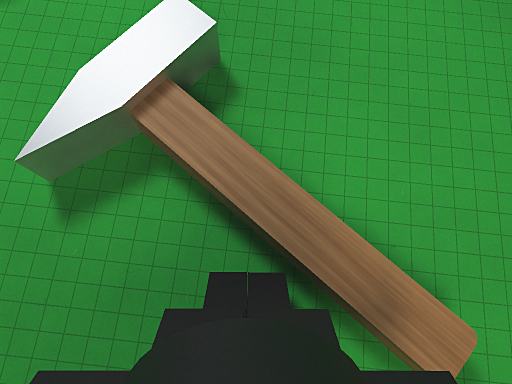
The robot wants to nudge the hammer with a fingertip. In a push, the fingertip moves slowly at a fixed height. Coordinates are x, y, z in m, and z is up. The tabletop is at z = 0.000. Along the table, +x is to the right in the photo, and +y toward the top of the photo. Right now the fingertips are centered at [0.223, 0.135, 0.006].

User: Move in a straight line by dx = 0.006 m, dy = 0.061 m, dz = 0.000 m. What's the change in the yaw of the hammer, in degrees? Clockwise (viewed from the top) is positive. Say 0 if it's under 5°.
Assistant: -34

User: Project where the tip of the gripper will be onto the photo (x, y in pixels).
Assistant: [262, 137]

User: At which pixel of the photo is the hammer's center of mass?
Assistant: [151, 92]
